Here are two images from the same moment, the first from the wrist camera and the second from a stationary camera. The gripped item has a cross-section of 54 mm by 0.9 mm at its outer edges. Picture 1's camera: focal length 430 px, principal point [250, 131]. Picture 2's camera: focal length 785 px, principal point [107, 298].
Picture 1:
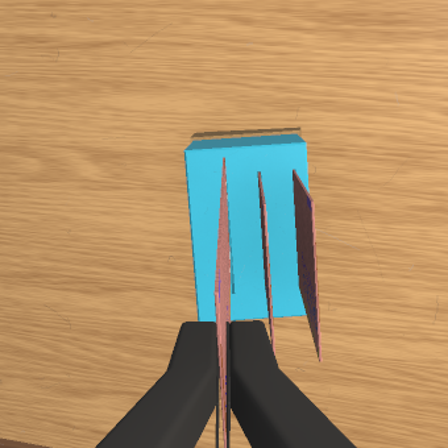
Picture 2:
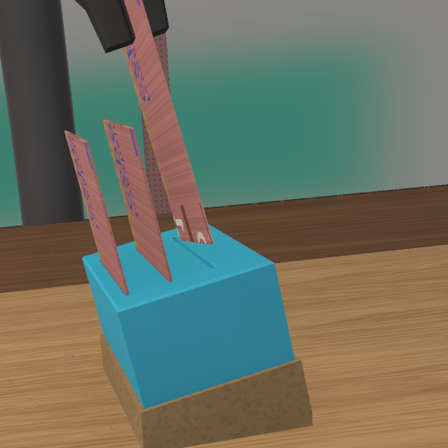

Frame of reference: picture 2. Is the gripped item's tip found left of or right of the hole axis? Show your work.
Tip at [195, 242], hole at [192, 251]
Gap along the axis ≈ 5.6 mm
Pushed straight in, it lands at [199, 257]
Its miss has a component of 5.6 px right
Scale that way ≈ 2.81 px/mm
Offset = 5.6 / 2.81 = 2.0 mm
Answer: Right
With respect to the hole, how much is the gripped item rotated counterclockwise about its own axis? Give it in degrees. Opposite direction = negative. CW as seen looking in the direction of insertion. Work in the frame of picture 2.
-2
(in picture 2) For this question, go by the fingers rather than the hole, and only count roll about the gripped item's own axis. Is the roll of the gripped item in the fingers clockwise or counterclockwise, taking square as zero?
Counterclockwise
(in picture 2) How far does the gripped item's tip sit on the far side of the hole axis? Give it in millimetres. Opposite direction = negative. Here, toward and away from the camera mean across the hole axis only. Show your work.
Picture 2: tip at [195, 242], hole at [192, 251]
Picture 1: tip at [227, 216], hole at [228, 234]
Let g be the gap along the axis, d the offset away from picture 2's camera, and s the offset to the right in picture 2
s ≈ 2.0 mm
In picture 2 it looks 2.8 mm out along the axis: 0.96 g + 0.27 d = 2.8
In picture 1 it looks -7.4 mm out along the axis: 0.33 g + 0.94 d - 0.05 s = -7.4
Solving: g = 5.7 mm, d = -9.8 mm
Answer: -9.8
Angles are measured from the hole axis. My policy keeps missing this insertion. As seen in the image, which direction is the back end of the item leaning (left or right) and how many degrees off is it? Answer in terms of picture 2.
Left, 3 degrees
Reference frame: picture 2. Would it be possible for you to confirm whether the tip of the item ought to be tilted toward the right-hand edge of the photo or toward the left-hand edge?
It ought to be tilted toward the left-hand edge.
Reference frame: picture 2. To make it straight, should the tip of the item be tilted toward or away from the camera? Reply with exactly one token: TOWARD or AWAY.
AWAY
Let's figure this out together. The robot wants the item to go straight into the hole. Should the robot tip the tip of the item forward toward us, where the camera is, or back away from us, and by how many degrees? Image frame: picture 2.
Back away from us, 10 degrees.
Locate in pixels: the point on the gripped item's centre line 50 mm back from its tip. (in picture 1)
[225, 292]
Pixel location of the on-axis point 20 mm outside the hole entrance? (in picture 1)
[226, 252]
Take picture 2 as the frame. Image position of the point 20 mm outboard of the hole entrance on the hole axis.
[179, 198]
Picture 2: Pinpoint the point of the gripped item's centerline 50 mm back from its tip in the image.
[154, 102]
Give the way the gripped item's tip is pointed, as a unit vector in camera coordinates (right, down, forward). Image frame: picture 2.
[0.30, 0.95, 0.12]
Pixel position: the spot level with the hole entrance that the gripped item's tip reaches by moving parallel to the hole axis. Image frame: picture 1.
[227, 212]
